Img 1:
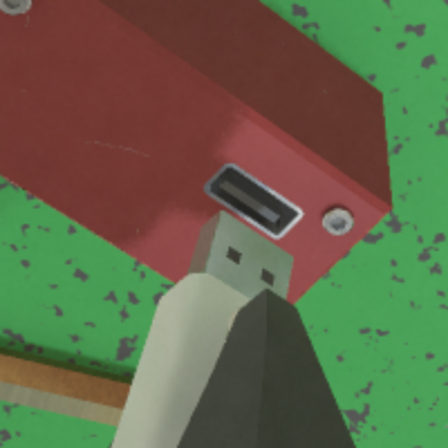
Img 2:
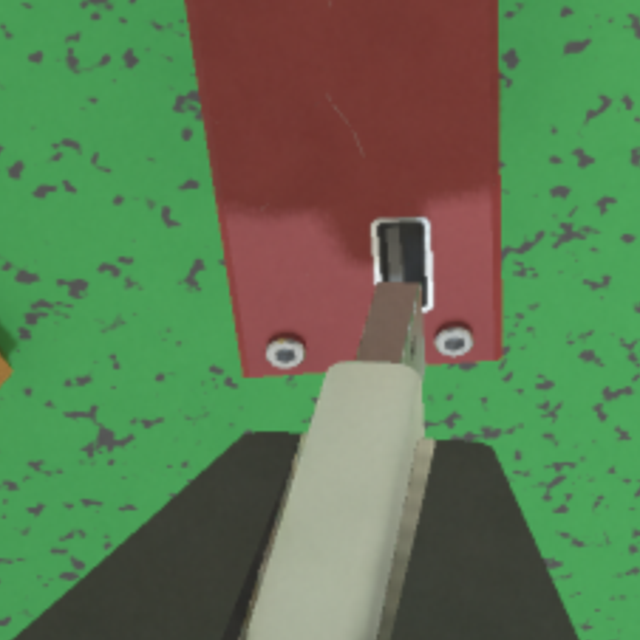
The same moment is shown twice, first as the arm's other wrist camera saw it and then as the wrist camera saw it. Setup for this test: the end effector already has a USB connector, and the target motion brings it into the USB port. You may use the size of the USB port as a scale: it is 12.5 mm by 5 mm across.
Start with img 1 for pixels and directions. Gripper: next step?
Swing the USB connector's back end 5 degrees right and 7 degrees to the near side, pivoting on its tip. Then push it straight in.
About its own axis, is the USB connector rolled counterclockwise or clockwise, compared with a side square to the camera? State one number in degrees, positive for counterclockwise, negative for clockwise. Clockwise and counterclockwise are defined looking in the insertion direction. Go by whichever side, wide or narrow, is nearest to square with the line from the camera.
-28
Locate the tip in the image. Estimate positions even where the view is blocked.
(248, 241)
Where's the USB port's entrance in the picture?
(253, 201)
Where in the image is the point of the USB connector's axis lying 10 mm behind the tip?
(233, 303)
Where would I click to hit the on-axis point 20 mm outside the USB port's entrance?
(240, 305)
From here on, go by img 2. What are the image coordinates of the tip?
(402, 324)
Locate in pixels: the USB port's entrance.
(403, 266)
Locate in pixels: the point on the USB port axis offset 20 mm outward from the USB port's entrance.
(397, 414)
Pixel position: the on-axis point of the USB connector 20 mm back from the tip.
(360, 493)
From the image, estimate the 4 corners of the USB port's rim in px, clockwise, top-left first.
(376, 223), (423, 220), (428, 307), (382, 310)
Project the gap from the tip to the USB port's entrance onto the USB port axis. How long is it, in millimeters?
8.8 mm
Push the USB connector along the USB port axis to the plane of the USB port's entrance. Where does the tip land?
(404, 264)
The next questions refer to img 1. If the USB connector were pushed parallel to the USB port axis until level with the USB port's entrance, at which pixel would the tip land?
(253, 200)
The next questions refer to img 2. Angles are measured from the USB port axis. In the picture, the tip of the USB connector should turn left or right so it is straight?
left
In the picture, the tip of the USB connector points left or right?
right
